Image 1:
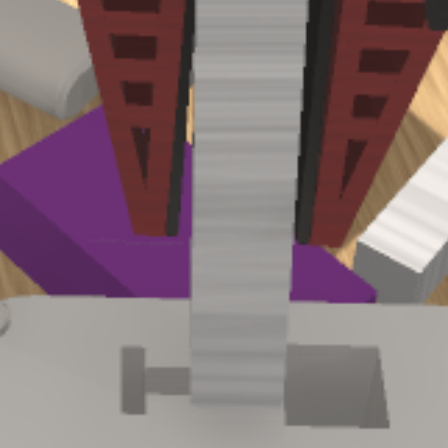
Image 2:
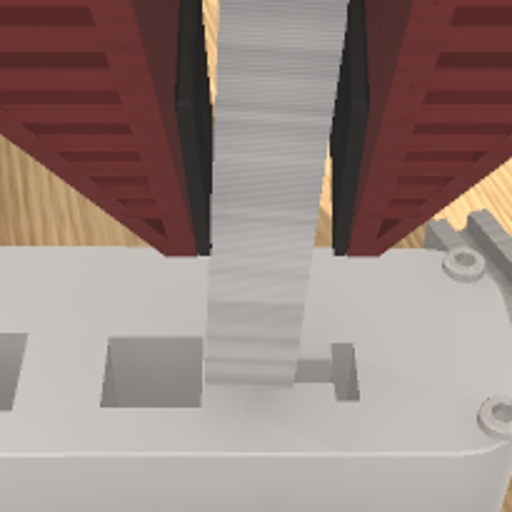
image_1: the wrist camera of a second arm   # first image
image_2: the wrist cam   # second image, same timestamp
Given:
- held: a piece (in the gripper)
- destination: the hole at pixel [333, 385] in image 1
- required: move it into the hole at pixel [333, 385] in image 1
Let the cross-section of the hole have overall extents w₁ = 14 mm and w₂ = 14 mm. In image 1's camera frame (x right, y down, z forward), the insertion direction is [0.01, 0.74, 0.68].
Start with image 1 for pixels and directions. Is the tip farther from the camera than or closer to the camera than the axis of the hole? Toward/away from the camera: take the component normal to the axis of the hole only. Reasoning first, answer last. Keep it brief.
Image 1: tip at [235, 373], hole at [333, 385]
Image 2: tip at [249, 352], hole at [153, 370]
Let g be the gap along the axis, d the offset away from image 1's camera, and s the offset to the right in image 1
s ≈ -13.3 mm
In image 1 it looks -1.2 mm out along the axis: 0.62 g + 0.79 d + 0.03 s = -1.2
In image 2 it looks 1.5 mm out along the axis: 0.68 g - 0.7 d + 0.22 s = 1.5
Solving: g = 3.0 mm, d = -3.4 mm
=> Closer
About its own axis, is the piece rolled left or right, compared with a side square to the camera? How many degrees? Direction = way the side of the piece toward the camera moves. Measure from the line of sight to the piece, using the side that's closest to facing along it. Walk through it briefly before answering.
Across its tip, its midline runs from [190, 372] to [280, 374]
Square to the camera, that would run from [190, 370] to [280, 376]
So it's rolled about 3° right
=> Right, 3°
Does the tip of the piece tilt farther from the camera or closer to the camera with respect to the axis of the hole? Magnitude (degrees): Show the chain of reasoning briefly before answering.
Tip at [235, 373]
50 mm back along its center line: [245, 84]
If it were straight, that would be at [265, 109]
The difference has a component of 22.9 px farther from the camera
At about 5.78 px/mm, that's 22.9 / 5.78 = 4.0 mm
Its tail end leans asin(4.0 / 50) = 5° that way, so its tip points closer to the camera
=> Closer, 5°
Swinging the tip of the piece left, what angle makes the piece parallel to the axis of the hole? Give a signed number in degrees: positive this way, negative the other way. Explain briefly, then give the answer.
Tip at [235, 373]
50 mm back along its center line: [245, 84]
If it were straight, that would be at [265, 109]
The difference has a component of 24.3 px left
At about 8.54 px/mm, that's 24.3 / 8.54 = 2.8 mm
Its tail end leans asin(2.8 / 50) = 3° that way, so its tip points right
=> 3
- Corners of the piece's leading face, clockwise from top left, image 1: [189, 340], [278, 341], [282, 408], [190, 406]
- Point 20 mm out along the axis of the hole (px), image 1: [350, 290]
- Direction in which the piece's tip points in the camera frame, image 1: [0.05, 0.79, 0.61]
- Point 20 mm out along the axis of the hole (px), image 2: [145, 266]
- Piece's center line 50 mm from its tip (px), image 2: [275, 59]
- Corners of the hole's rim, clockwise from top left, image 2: [109, 336], [203, 336], [201, 408], [99, 408]
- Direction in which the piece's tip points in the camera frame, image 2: [-0.07, 0.68, 0.73]
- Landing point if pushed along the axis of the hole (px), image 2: [249, 367]
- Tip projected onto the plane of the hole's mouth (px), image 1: [233, 387]
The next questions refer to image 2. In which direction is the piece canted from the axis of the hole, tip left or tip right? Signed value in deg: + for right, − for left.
-2
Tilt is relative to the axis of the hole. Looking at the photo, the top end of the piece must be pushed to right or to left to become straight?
left
